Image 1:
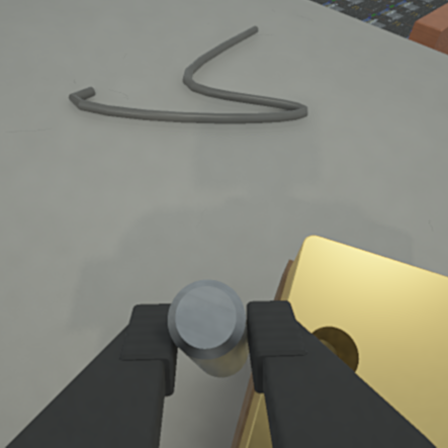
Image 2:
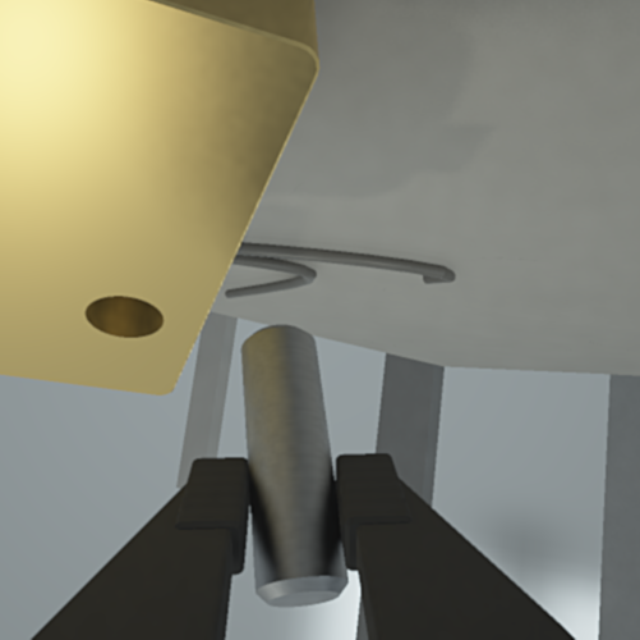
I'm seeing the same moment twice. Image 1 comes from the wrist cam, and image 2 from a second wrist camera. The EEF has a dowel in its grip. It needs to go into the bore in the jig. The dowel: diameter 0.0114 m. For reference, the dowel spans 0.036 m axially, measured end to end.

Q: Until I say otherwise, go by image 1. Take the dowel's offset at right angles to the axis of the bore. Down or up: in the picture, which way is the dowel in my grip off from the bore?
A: up
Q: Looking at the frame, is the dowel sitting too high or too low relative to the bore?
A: Too high
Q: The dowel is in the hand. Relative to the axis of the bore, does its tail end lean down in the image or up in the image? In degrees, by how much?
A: 0 degrees
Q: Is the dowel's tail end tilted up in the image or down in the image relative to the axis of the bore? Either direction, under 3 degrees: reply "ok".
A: ok
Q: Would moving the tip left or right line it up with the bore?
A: right
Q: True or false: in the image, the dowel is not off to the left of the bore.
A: False
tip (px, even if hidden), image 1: [221, 348]
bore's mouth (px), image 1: [331, 354]
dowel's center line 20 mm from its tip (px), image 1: [214, 334]
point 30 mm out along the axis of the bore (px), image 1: [369, 331]
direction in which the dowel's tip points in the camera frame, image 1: [0.08, 0.43, 0.90]
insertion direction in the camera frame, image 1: [0.00, 0.44, 0.90]
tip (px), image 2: [277, 340]
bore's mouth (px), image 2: [124, 317]
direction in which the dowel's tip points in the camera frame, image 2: [-0.10, -0.81, 0.58]
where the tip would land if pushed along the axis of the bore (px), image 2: [277, 318]
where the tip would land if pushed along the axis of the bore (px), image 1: [221, 351]
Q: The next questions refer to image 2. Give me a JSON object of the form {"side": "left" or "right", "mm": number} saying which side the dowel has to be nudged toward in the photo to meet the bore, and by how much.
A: {"side": "left", "mm": 23}
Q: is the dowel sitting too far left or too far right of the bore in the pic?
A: too far right
